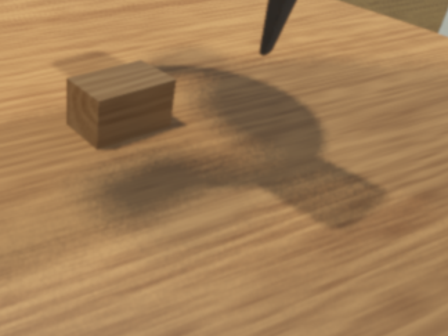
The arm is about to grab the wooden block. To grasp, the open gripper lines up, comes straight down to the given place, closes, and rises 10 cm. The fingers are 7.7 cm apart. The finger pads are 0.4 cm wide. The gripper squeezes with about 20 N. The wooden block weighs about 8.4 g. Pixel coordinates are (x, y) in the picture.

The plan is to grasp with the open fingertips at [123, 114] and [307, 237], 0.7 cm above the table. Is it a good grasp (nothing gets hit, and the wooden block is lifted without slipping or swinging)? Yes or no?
No
